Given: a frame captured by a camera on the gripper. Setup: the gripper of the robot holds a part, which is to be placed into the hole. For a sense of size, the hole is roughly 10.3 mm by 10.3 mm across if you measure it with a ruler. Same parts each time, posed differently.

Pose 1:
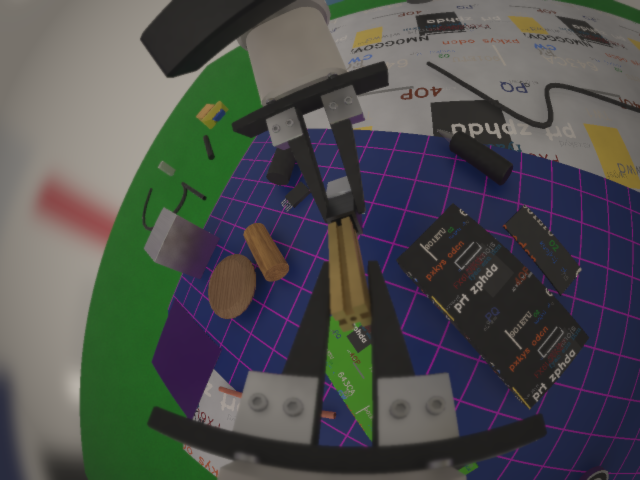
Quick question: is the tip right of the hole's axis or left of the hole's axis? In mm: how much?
left, 1 mm
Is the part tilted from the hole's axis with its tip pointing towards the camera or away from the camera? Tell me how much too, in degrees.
away, 1.8 degrees
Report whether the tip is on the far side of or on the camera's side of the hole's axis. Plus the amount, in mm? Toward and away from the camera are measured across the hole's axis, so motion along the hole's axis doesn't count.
camera's side, 1 mm
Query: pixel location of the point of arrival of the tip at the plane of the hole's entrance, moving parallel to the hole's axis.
(342, 223)
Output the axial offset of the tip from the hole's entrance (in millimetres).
5 mm

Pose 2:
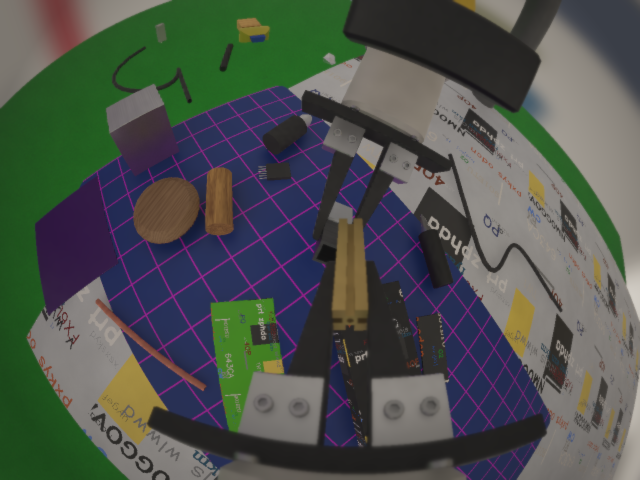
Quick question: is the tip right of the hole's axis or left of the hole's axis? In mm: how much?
right, 9 mm
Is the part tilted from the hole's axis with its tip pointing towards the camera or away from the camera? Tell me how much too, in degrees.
towards, 0.4 degrees
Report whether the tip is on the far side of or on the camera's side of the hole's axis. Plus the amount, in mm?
camera's side, 19 mm
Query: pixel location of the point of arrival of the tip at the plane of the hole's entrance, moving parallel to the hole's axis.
(350, 224)
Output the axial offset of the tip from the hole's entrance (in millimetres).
3 mm

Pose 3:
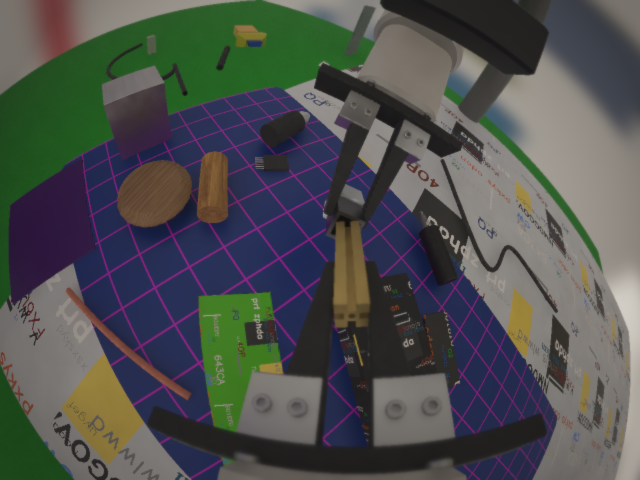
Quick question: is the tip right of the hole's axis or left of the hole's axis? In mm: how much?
right, 1 mm
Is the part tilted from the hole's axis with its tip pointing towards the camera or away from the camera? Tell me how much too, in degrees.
towards, 1.8 degrees
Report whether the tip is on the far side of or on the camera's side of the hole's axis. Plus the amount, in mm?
far side, 1 mm
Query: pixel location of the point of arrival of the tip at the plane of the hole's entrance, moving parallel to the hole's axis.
(347, 231)
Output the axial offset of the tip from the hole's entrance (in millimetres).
0 mm

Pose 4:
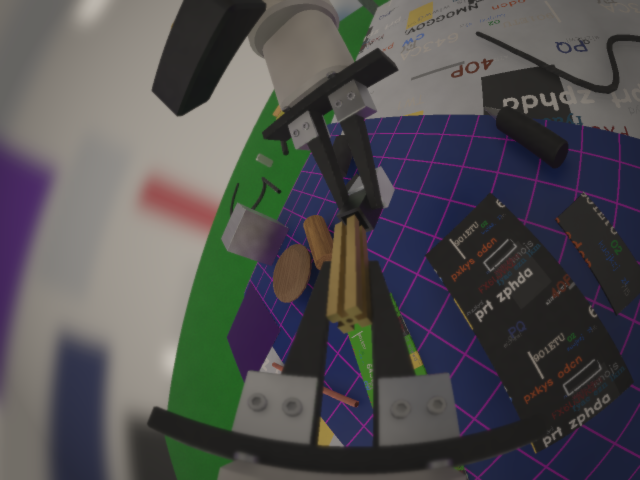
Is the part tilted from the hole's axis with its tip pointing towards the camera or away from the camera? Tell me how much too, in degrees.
away, 13.0 degrees
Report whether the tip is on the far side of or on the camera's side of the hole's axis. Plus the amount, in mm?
camera's side, 3 mm
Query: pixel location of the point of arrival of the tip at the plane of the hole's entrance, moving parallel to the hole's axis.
(355, 218)
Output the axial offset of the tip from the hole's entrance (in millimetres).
8 mm

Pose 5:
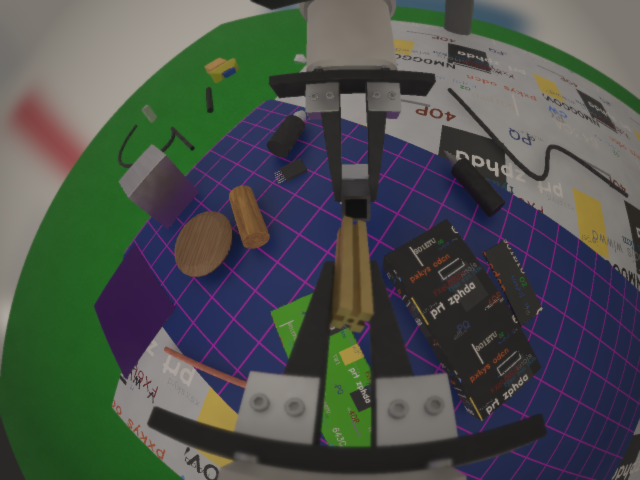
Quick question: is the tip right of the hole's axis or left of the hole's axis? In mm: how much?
left, 2 mm
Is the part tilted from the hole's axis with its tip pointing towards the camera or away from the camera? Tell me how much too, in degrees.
0.0 degrees
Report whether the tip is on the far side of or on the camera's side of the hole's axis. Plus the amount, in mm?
far side, 4 mm
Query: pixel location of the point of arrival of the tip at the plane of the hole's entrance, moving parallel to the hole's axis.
(351, 216)
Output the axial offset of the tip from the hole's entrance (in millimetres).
10 mm

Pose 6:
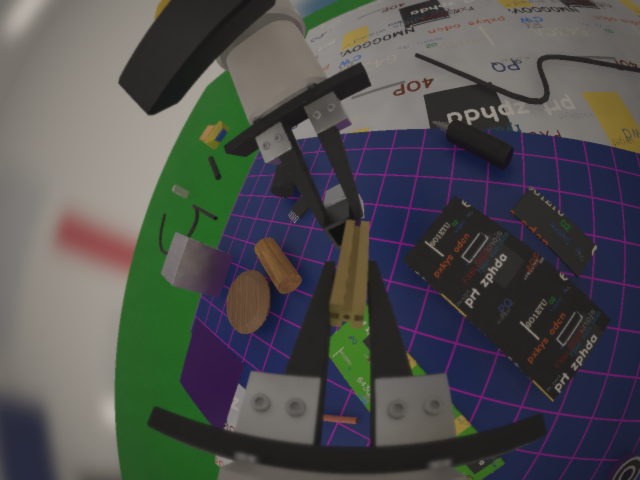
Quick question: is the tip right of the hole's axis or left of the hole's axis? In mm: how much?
right, 7 mm
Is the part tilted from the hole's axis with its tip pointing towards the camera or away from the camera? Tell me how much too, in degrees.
away, 2.7 degrees
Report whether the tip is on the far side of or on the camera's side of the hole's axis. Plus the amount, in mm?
camera's side, 4 mm
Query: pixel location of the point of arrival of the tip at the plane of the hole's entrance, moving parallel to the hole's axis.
(357, 227)
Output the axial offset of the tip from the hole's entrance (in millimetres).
3 mm

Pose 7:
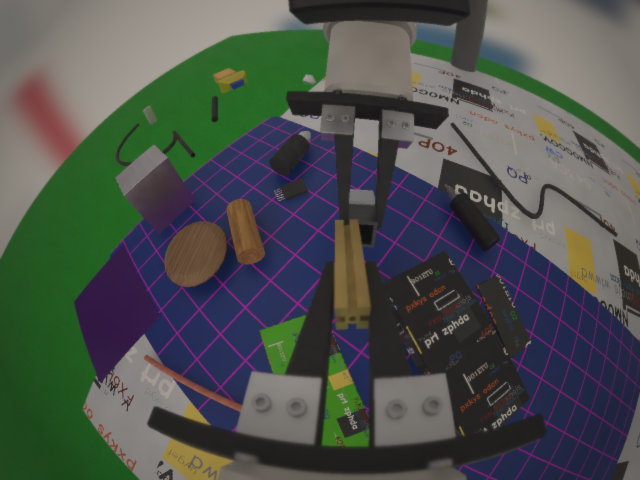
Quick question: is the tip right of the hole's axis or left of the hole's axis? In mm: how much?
left, 7 mm
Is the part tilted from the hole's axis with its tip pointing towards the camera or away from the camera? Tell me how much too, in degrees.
towards, 4.3 degrees
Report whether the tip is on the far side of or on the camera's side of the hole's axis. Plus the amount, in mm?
camera's side, 5 mm
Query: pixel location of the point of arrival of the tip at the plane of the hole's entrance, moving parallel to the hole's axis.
(346, 225)
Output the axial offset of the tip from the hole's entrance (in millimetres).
4 mm

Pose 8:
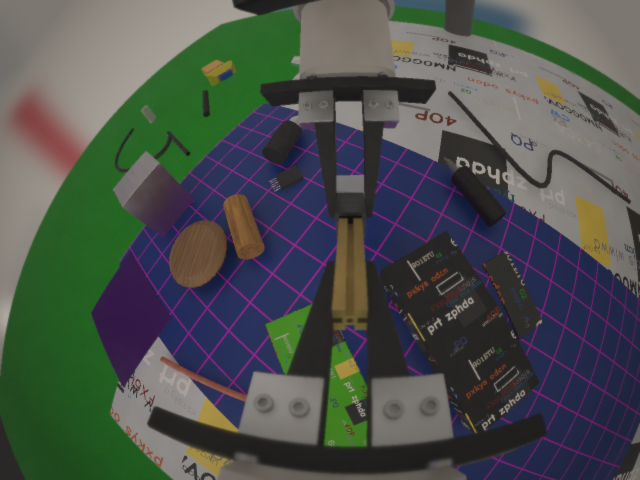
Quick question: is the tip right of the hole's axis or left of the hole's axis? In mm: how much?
0 mm
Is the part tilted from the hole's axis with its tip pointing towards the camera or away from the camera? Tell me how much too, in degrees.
0.0 degrees
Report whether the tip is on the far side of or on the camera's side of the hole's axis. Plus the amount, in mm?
0 mm
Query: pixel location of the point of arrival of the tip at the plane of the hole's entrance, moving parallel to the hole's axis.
(350, 225)
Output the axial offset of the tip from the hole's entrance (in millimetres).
2 mm
